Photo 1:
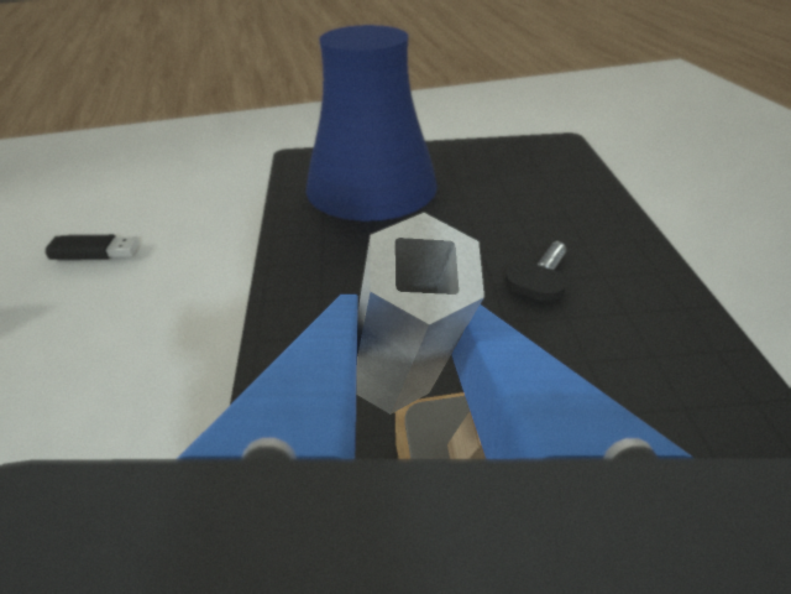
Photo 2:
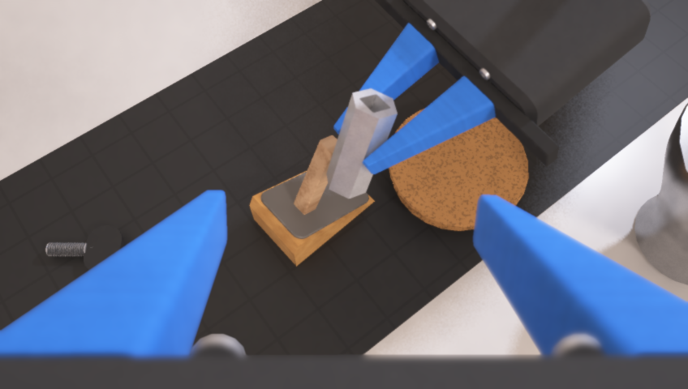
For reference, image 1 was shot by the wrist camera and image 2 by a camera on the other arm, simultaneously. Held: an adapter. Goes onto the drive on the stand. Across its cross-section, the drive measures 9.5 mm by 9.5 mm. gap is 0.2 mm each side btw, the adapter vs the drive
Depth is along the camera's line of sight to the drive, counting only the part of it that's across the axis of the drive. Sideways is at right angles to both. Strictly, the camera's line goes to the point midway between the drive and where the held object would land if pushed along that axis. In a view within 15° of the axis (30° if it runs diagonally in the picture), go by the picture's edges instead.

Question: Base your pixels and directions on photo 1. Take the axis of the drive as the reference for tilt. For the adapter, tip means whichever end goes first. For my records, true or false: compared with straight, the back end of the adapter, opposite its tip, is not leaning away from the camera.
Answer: False

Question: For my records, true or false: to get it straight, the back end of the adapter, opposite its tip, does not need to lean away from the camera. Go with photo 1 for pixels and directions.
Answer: True

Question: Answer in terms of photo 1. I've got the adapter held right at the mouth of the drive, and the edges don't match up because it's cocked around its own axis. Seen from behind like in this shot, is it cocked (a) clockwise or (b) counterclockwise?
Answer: a

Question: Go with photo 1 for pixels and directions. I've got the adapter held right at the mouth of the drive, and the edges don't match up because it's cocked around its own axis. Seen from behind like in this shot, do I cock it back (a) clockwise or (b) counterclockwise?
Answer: b

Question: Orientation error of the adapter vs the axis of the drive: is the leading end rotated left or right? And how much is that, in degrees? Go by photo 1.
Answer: Left, 3 deg

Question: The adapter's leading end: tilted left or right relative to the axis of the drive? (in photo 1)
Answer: Left

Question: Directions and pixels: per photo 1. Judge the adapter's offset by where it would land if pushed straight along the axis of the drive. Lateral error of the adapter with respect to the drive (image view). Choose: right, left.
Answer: Left

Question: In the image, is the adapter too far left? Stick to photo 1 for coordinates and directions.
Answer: Yes
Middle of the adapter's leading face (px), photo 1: [389, 371]
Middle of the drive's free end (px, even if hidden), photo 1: [500, 416]
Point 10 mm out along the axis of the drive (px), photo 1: [511, 404]
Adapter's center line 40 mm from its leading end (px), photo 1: [419, 286]
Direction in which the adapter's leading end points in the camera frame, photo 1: [-0.13, 0.47, 0.87]
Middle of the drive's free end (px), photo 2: [332, 143]
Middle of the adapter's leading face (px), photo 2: [345, 183]
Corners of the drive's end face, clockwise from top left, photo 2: [319, 140], [332, 134], [345, 147], [332, 153]
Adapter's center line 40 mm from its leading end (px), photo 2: [370, 116]
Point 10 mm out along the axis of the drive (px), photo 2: [338, 129]
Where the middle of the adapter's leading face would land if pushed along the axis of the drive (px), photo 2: [345, 184]
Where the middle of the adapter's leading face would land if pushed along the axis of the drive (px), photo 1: [389, 372]

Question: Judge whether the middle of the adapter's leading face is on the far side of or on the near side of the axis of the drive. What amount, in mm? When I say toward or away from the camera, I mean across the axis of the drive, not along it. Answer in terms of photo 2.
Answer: Near side, 23 mm
